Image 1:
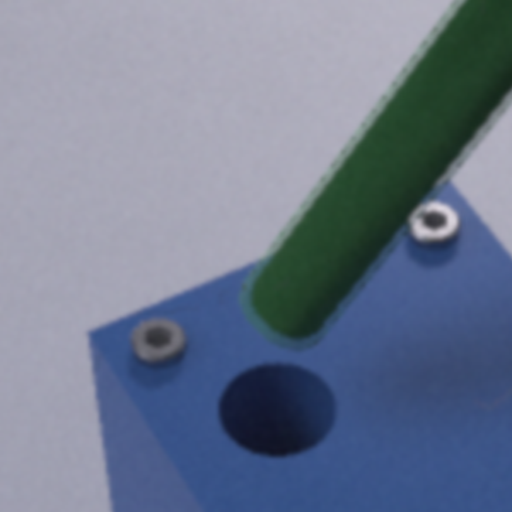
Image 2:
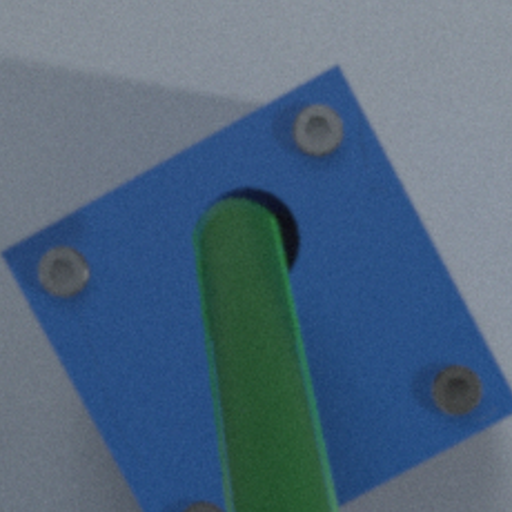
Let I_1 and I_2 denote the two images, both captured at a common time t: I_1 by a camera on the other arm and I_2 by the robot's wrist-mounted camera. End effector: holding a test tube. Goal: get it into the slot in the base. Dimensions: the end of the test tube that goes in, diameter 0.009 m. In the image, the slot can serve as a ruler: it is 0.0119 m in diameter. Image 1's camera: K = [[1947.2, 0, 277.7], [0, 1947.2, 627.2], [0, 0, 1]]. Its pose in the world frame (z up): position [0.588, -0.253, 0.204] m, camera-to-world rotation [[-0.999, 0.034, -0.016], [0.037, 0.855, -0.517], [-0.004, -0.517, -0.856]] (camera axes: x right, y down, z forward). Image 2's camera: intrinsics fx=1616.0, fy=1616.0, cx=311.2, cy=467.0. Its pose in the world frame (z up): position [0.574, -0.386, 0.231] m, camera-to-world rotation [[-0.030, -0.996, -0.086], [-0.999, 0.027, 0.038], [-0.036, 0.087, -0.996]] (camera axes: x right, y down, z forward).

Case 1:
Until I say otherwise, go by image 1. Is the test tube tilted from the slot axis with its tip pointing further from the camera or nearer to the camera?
nearer
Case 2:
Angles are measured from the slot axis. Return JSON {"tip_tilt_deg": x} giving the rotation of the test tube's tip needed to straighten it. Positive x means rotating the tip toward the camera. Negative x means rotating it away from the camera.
{"tip_tilt_deg": -10.1}
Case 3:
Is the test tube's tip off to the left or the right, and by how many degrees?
The left, 31.4°
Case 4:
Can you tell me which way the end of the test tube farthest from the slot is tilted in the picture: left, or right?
Right
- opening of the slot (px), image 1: (277, 409)
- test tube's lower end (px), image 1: (277, 317)
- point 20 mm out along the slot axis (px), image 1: (276, 275)
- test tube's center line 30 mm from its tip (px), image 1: (461, 79)
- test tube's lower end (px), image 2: (235, 234)
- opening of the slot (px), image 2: (247, 240)
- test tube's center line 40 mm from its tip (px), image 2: (273, 461)
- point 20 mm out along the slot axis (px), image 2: (232, 230)
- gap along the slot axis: 14 mm
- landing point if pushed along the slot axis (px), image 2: (245, 241)
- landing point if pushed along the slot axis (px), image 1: (278, 410)
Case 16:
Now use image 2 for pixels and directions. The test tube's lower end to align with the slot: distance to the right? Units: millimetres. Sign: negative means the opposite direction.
0
